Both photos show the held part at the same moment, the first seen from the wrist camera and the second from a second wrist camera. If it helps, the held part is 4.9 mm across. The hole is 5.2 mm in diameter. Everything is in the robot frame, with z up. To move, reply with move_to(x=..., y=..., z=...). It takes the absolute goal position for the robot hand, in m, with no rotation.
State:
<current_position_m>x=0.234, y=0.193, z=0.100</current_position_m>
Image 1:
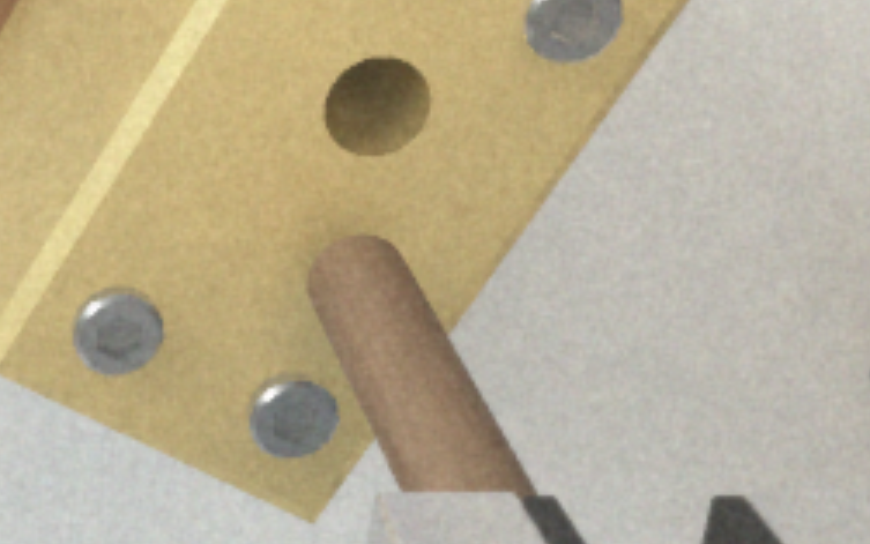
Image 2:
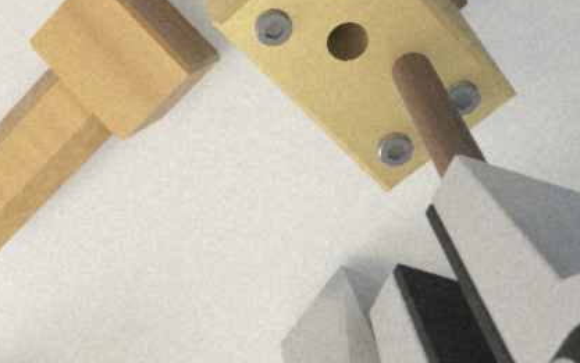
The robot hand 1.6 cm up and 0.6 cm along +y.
move_to(x=0.234, y=0.199, z=0.116)
